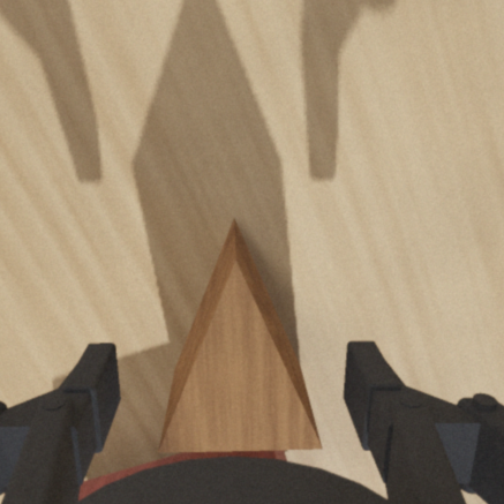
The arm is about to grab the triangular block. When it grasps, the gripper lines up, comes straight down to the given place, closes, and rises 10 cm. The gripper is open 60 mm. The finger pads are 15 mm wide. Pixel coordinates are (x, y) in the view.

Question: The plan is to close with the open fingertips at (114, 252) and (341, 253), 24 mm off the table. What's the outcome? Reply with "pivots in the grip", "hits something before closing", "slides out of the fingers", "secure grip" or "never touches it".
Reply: secure grip
